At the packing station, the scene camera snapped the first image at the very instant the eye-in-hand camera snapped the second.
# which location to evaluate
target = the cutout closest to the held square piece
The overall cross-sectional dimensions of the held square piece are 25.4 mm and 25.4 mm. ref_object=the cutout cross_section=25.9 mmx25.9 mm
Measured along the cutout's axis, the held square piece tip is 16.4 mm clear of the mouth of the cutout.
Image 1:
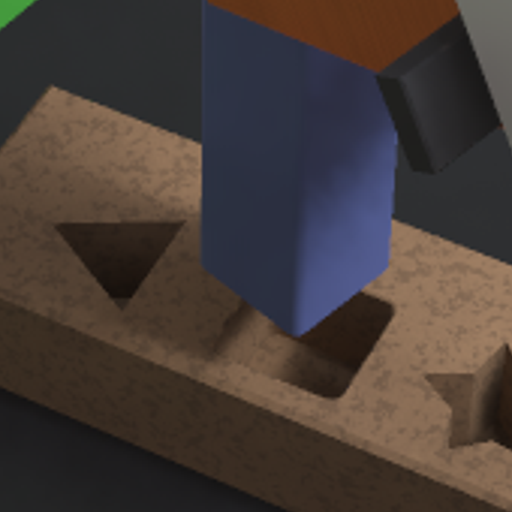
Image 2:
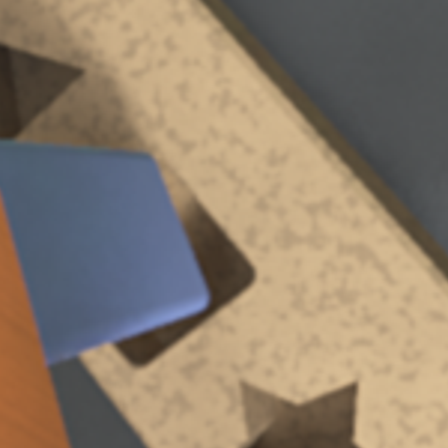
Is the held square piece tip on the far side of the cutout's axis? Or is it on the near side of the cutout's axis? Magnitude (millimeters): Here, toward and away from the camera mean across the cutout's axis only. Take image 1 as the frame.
1 mm to the far side

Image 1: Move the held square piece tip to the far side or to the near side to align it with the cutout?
Near side

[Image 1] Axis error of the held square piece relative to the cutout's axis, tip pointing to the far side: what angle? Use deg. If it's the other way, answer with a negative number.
0

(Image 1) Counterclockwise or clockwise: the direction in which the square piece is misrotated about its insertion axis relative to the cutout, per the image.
clockwise

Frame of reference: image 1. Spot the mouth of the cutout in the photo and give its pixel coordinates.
[304, 326]

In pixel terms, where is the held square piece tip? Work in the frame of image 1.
[294, 262]

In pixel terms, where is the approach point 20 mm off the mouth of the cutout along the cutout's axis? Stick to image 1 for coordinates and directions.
[307, 255]

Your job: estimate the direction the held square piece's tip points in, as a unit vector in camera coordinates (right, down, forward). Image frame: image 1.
[0.02, 0.71, 0.71]

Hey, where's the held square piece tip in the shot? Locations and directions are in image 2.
[103, 256]

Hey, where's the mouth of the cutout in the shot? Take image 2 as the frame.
[145, 264]

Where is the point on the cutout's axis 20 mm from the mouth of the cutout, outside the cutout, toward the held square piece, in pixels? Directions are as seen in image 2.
[105, 271]

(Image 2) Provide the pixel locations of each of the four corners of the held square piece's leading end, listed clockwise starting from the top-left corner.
[3, 212], [150, 146], [213, 305], [59, 360]

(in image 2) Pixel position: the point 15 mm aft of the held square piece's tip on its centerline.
[68, 262]

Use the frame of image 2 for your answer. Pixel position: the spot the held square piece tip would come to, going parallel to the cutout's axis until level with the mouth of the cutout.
[136, 251]

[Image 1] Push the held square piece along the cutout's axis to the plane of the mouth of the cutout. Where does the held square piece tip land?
[292, 321]
